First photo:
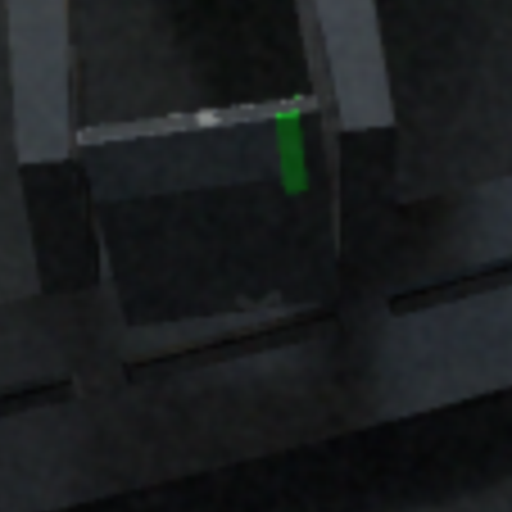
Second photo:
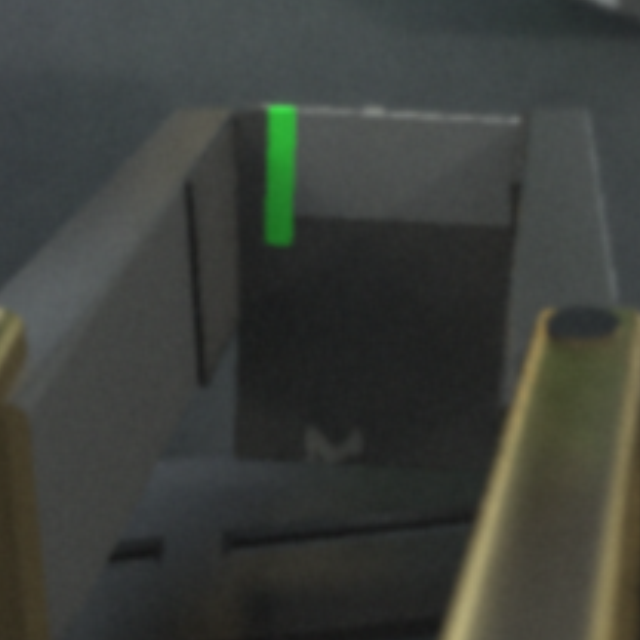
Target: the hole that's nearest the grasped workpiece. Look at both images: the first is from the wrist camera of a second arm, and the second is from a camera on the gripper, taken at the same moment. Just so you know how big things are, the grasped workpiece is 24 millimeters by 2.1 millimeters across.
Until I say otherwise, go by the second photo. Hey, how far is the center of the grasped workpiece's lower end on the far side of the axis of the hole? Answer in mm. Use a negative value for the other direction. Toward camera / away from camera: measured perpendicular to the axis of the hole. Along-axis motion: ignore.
+0.1
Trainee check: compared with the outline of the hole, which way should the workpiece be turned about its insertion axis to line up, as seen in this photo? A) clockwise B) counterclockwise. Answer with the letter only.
B
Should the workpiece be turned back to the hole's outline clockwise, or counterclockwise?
counterclockwise
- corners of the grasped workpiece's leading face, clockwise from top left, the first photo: (125, 313), (337, 283), (339, 298), (126, 328)
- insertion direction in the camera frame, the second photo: [0.01, 0.98, 0.22]
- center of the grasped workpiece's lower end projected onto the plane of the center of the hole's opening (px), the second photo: (371, 526)
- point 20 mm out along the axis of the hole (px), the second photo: (362, 321)
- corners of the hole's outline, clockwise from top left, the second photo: (230, 532), (504, 503), (509, 521), (229, 551)
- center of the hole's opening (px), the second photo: (370, 526)
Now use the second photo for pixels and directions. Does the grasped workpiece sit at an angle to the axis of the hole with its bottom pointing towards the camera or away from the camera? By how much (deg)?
6° towards
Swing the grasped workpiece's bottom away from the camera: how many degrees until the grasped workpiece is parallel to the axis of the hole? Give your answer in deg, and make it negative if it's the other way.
+6
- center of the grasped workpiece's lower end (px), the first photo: (232, 306)
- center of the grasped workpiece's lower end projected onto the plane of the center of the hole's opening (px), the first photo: (235, 344)
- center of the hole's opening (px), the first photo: (236, 344)
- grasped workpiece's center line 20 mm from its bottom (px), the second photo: (377, 244)
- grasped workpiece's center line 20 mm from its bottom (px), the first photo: (212, 195)
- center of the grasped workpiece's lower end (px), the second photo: (368, 462)
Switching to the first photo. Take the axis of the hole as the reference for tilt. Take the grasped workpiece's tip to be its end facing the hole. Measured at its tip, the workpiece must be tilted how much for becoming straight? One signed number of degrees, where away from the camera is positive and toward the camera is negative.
-7°
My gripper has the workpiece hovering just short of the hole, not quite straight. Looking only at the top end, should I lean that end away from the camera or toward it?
Away from the camera.
